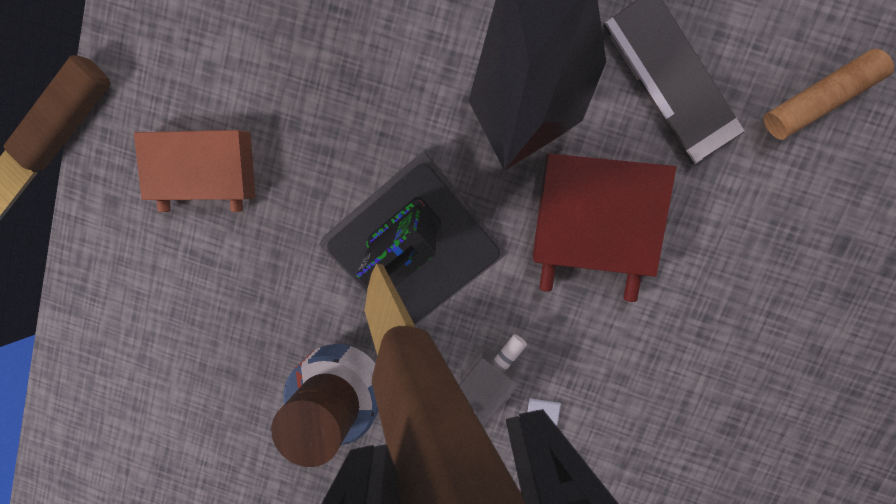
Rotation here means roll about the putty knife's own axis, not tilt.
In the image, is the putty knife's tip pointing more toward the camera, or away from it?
away
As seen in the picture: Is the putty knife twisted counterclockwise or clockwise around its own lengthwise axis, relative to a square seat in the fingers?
clockwise
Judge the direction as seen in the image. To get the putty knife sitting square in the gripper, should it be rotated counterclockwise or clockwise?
counterclockwise
